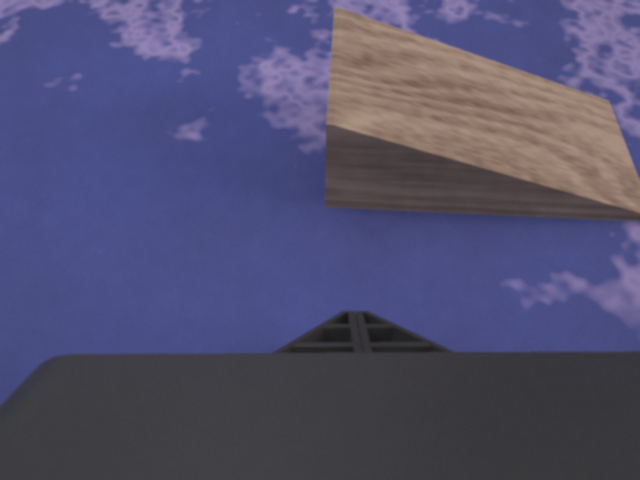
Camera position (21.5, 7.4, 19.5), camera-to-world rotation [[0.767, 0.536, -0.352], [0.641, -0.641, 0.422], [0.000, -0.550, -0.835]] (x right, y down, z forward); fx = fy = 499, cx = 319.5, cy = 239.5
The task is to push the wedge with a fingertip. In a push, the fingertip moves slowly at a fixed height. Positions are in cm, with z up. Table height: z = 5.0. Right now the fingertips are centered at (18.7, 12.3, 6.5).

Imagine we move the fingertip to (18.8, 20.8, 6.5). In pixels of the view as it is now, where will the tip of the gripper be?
(505, 155)

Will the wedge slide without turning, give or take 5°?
No.

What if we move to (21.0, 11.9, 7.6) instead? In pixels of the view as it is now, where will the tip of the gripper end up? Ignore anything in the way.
(425, 379)
